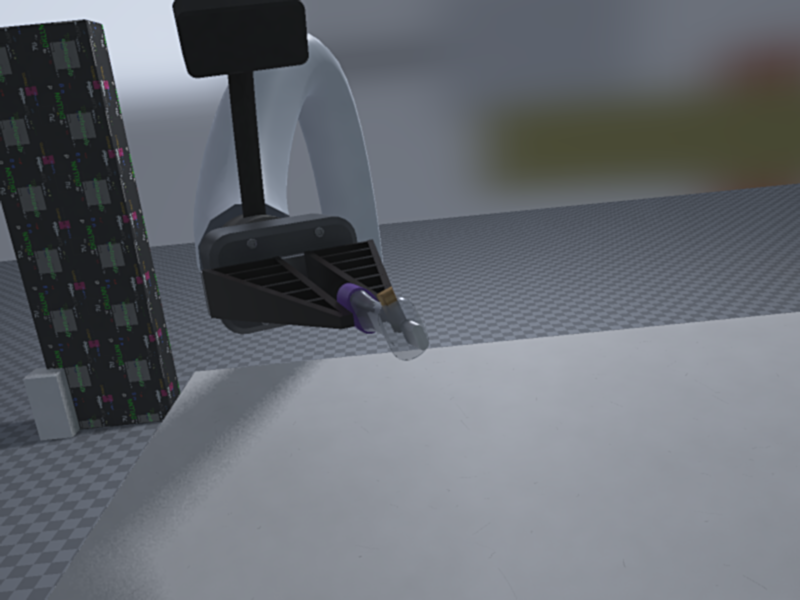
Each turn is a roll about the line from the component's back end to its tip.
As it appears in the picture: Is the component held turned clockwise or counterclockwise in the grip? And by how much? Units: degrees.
17° counterclockwise
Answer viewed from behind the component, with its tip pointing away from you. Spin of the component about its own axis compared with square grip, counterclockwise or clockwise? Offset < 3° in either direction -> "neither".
clockwise
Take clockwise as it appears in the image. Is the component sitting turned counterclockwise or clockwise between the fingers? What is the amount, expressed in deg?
17° counterclockwise
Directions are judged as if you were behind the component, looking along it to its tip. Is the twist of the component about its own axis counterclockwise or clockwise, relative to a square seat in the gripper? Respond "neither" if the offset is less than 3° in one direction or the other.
clockwise
